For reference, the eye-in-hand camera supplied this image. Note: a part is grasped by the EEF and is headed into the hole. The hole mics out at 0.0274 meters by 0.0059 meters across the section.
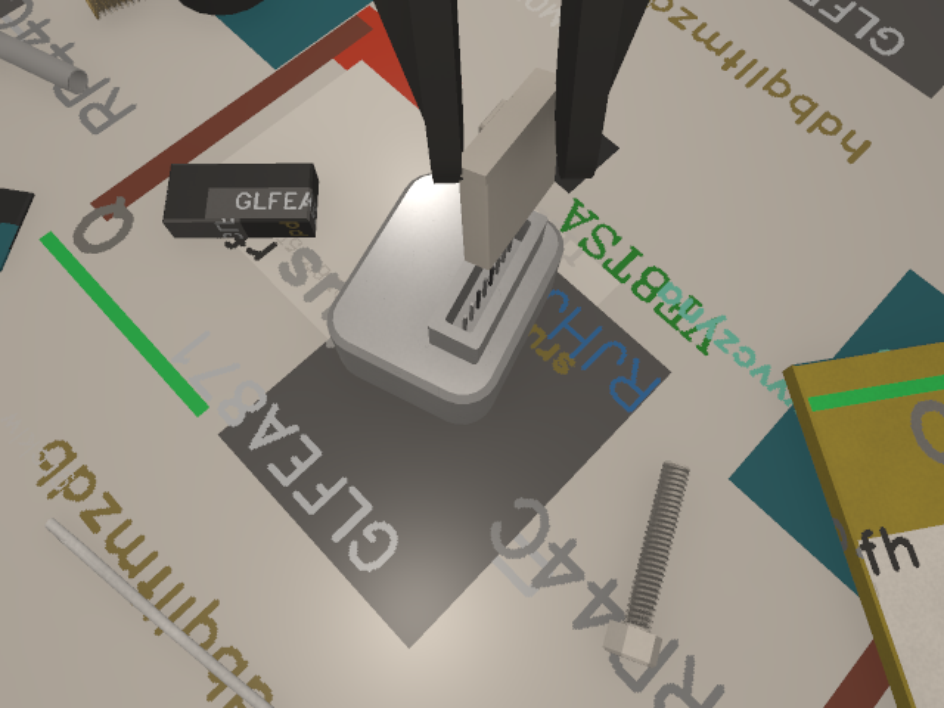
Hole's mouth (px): (489, 269)
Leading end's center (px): (511, 219)
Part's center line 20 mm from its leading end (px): (512, 135)
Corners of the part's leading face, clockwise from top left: (531, 173), (555, 181), (489, 271), (463, 261)
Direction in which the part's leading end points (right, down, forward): [0.04, 0.56, 0.83]
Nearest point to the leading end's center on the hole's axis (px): (491, 257)
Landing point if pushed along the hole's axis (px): (509, 233)
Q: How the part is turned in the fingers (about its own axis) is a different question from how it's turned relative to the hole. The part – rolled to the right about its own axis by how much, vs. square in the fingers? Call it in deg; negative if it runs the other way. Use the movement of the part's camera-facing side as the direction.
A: -31
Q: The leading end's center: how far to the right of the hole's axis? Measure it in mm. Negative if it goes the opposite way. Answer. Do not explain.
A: 3
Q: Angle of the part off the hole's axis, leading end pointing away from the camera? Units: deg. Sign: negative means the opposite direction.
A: -14
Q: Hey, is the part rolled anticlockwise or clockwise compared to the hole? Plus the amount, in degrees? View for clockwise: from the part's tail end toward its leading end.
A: Clockwise, 4°
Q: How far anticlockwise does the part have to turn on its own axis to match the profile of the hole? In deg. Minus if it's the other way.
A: 4
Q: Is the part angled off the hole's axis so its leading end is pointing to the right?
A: Yes
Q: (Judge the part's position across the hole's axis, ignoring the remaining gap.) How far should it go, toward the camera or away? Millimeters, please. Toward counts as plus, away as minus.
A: +9 mm
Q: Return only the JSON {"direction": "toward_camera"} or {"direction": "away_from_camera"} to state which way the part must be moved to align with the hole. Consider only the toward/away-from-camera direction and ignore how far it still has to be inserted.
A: {"direction": "toward_camera"}
